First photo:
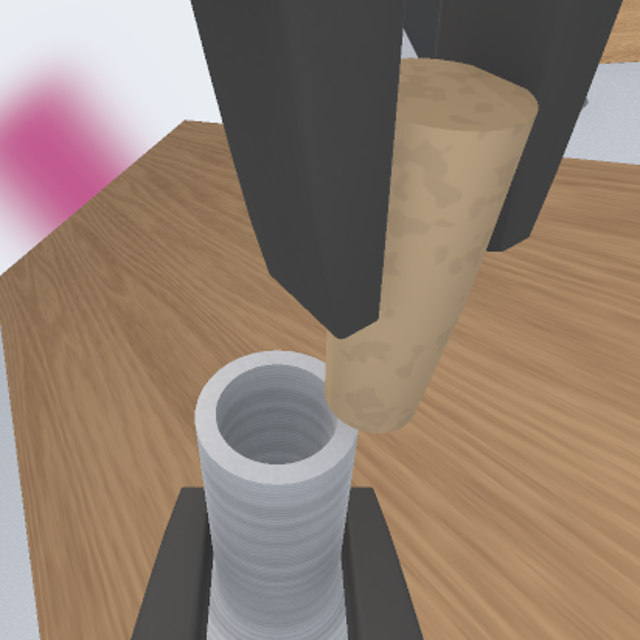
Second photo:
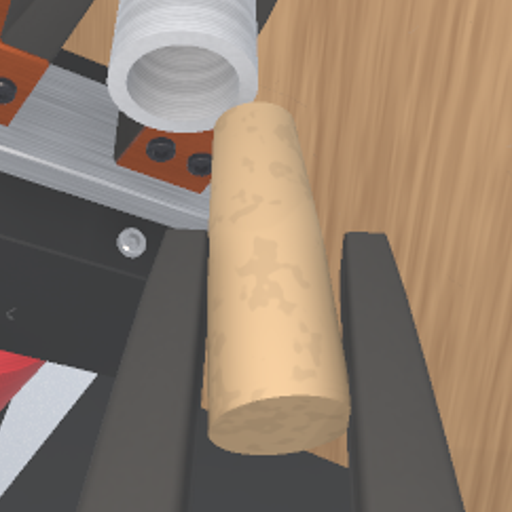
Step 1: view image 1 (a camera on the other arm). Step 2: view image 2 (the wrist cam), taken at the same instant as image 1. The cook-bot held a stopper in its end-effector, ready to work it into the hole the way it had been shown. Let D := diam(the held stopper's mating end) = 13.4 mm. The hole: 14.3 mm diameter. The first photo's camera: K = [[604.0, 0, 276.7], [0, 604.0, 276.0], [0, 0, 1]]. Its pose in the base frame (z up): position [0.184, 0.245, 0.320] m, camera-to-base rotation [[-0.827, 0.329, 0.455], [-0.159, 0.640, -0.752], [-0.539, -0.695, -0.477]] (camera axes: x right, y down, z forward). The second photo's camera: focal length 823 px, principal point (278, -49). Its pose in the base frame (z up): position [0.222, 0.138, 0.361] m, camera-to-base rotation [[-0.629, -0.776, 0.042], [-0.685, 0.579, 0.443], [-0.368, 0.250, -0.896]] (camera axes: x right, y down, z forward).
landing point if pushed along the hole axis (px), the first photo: (368, 409)

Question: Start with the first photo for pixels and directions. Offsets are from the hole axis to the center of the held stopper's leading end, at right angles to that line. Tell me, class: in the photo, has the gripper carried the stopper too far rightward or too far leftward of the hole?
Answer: It has carried it too far rightward.

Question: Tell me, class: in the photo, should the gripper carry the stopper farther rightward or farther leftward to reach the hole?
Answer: It should carry it farther leftward.
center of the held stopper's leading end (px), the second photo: (254, 128)
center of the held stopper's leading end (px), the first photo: (370, 395)
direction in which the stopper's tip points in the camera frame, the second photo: [-0.10, -0.64, 0.76]
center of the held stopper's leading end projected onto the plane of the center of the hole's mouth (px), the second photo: (254, 112)

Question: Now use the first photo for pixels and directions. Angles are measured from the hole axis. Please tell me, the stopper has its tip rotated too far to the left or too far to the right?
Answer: Too far to the left.

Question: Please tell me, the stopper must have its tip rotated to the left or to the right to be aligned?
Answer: To the right.

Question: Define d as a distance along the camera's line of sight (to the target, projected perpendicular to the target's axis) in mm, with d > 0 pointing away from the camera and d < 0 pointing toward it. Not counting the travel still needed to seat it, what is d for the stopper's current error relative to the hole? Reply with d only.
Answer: 1

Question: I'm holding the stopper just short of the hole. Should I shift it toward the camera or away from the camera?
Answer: I should shift it toward the camera.
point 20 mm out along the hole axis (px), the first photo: (277, 278)
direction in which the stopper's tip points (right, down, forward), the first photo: [-0.06, 0.78, 0.63]
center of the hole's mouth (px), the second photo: (183, 84)
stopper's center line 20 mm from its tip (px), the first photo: (403, 254)
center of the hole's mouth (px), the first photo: (277, 410)
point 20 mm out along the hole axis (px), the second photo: (174, 223)
